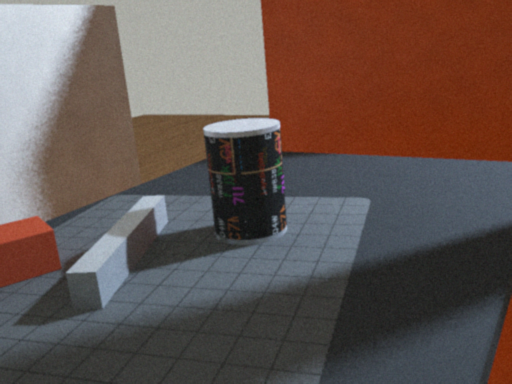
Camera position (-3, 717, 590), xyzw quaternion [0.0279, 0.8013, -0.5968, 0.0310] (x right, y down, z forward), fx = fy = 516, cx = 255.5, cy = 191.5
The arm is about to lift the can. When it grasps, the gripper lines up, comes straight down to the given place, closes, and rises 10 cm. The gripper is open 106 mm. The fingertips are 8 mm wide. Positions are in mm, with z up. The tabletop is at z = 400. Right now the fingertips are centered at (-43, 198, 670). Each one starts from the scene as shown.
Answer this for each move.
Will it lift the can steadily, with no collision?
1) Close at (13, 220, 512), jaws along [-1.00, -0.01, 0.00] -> No
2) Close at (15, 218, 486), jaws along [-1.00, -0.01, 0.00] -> Yes
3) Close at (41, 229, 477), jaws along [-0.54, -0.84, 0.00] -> No
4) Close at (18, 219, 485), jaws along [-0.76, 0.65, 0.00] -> Yes
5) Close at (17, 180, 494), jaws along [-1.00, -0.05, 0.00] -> No
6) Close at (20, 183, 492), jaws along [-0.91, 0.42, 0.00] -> No
